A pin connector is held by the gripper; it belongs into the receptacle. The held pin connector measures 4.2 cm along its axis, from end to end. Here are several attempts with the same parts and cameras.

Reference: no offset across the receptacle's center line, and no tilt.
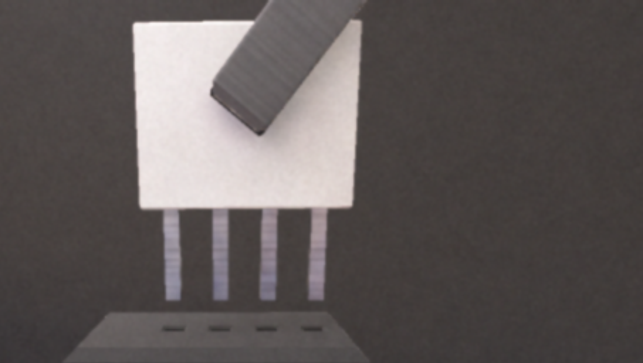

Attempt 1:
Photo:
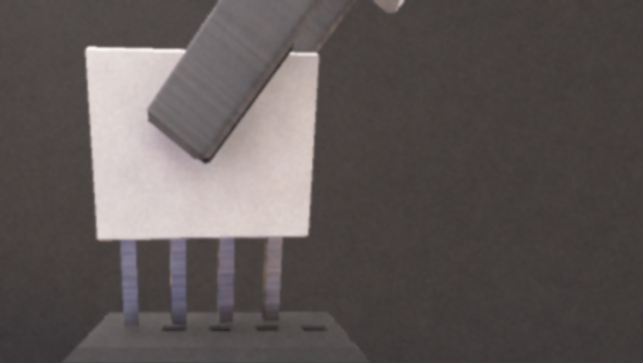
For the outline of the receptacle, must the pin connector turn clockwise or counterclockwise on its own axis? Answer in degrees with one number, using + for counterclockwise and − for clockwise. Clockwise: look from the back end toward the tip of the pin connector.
-9
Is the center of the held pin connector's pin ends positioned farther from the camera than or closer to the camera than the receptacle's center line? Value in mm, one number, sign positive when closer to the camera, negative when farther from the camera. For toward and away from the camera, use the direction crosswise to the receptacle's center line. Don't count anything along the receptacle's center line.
0
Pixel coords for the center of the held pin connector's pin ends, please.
[202, 321]

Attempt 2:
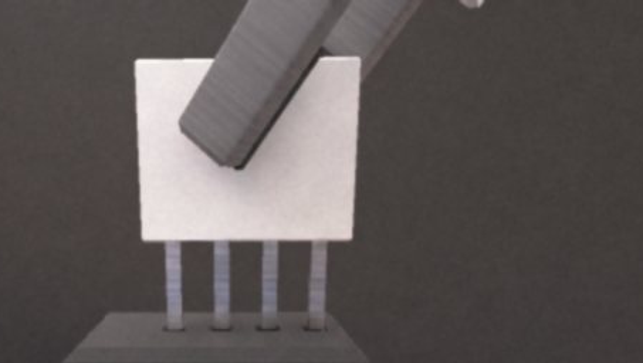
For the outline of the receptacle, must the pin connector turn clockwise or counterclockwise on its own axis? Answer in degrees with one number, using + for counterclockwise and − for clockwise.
0
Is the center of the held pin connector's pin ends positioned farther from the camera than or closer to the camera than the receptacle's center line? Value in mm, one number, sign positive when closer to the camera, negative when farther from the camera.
0
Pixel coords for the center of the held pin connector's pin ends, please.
[245, 327]

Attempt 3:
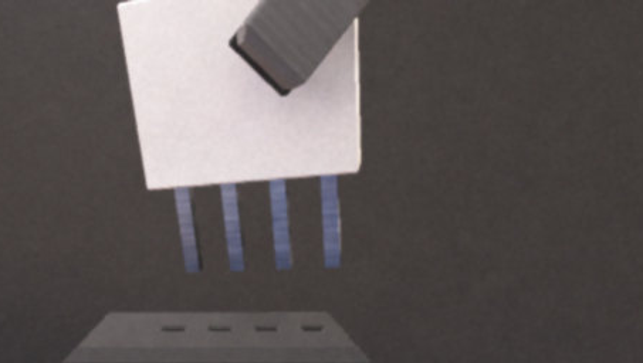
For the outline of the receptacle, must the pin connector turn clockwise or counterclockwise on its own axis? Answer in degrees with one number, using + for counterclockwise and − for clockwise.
15
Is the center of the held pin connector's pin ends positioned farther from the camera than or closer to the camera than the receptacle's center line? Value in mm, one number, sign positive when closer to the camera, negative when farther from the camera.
-2
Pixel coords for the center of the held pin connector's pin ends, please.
[261, 267]

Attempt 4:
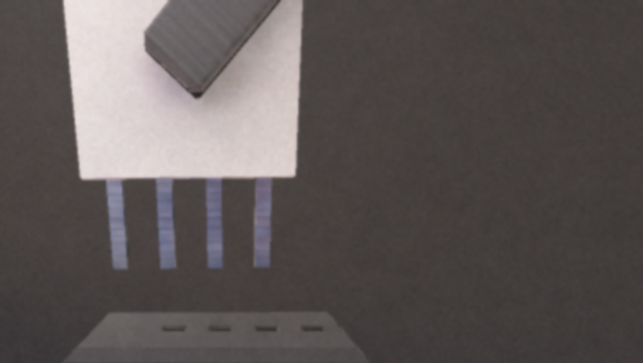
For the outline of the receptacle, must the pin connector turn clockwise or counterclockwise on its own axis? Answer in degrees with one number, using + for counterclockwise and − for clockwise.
-1
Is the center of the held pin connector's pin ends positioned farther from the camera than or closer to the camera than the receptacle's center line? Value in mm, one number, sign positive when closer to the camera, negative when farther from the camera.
-2
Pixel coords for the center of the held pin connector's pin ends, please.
[191, 266]

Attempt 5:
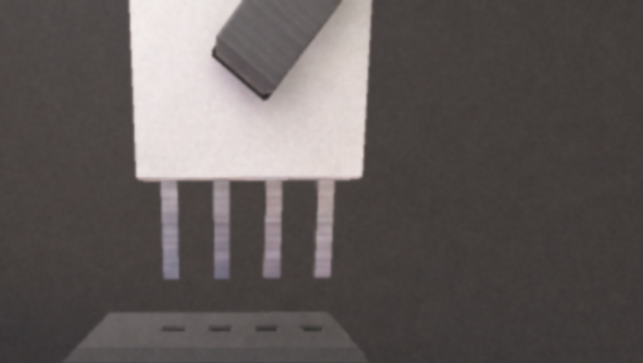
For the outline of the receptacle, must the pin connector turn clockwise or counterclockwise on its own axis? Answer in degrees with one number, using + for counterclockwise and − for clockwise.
-2
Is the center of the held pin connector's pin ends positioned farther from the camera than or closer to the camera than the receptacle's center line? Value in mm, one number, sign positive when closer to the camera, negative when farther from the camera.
5
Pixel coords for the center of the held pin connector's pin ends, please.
[246, 277]
